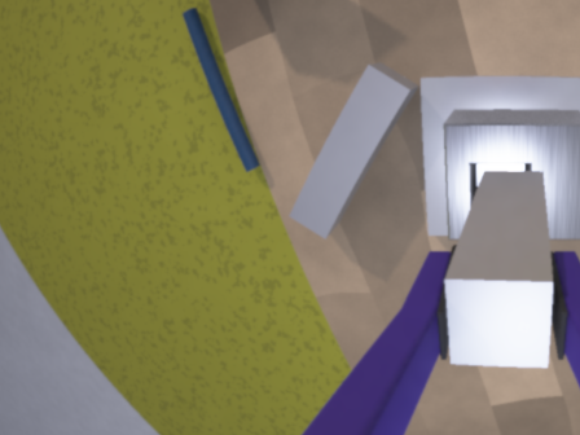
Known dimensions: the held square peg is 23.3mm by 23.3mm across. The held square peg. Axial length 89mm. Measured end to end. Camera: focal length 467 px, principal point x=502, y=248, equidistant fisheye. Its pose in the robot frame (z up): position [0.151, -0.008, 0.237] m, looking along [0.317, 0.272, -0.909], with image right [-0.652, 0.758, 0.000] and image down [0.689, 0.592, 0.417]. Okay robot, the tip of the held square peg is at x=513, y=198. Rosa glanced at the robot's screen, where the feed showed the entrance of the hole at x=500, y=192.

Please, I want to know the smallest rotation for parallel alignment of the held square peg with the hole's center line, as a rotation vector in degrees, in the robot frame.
[-3, -2, 0]
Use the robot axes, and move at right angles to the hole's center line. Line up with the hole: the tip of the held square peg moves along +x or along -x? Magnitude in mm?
+x, 3.3 mm
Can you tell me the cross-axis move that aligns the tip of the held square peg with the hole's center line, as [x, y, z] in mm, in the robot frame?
[3.3, -4.0, 0.0]
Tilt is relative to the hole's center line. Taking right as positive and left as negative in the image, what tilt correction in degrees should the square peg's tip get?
-3°
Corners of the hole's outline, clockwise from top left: x=471, y=164, x=529, y=164, x=528, y=218, x=472, y=218
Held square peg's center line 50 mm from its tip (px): x=507, y=252
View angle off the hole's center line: 18°
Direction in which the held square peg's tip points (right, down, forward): [0.06, -0.42, 0.91]
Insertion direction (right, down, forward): [0.00, -0.42, 0.91]
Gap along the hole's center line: 8.4 mm
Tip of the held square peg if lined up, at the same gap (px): x=500, y=198
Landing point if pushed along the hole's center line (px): x=512, y=192
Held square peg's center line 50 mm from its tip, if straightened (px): x=517, y=252
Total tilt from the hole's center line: 3°
